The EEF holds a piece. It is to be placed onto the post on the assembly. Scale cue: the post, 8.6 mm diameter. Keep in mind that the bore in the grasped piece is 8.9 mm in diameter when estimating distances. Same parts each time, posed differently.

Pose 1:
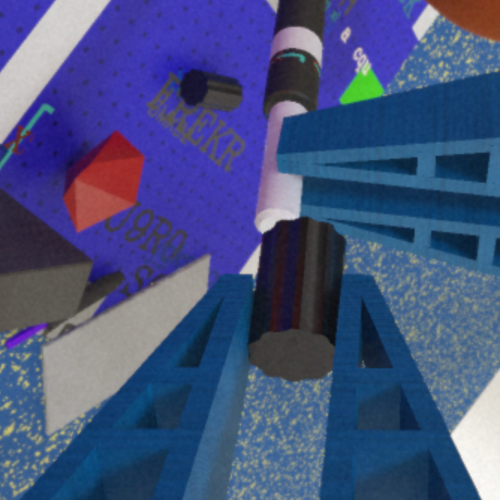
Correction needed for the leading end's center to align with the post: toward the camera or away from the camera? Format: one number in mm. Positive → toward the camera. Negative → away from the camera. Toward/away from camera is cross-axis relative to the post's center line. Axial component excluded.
-9.2
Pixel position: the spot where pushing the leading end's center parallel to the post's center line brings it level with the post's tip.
(308, 198)
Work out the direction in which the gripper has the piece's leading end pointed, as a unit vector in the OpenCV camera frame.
[0.01, -0.73, 0.68]
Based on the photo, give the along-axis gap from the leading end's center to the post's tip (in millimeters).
11.5 mm

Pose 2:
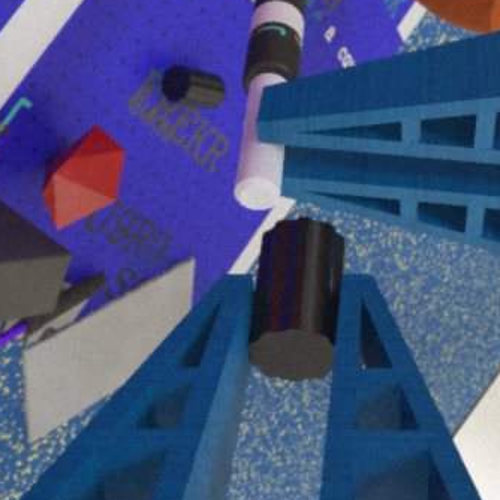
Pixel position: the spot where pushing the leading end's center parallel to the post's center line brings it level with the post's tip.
(306, 198)
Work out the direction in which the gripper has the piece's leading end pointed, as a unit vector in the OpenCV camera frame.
[0.01, -0.73, 0.68]
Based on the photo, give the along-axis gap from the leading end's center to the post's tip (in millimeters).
11.7 mm

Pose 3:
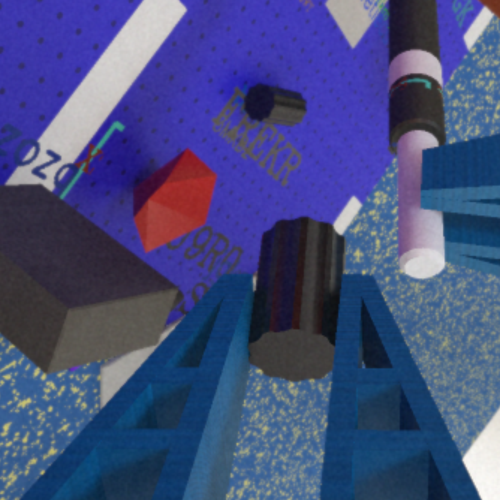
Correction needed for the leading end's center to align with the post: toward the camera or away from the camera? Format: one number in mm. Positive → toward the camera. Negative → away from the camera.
-6.2
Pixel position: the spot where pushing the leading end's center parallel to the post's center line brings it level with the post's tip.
(304, 243)
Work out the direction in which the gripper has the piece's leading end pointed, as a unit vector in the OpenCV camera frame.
[0.01, -0.73, 0.68]
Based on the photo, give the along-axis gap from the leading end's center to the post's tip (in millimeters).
0.4 mm

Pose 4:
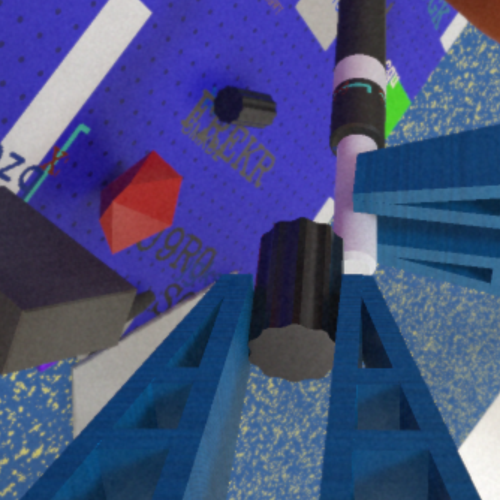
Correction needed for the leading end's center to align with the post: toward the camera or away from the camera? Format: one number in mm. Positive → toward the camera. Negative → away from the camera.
-7.3
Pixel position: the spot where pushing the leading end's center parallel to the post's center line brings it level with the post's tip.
(302, 242)
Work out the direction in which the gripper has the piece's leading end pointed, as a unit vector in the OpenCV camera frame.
[0.00, -0.69, 0.72]
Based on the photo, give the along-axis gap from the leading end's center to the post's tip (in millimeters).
1.3 mm

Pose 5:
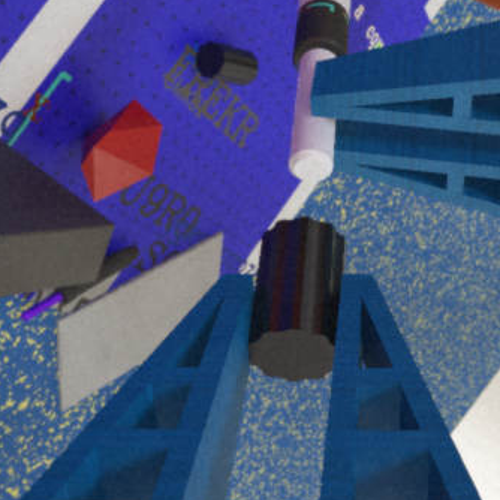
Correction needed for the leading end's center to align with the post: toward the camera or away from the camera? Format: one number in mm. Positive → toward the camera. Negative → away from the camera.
0.0
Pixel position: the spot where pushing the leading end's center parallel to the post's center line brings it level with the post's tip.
(310, 169)
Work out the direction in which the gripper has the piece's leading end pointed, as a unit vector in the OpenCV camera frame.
[0.01, -0.73, 0.68]
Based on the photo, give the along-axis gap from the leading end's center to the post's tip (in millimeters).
19.1 mm
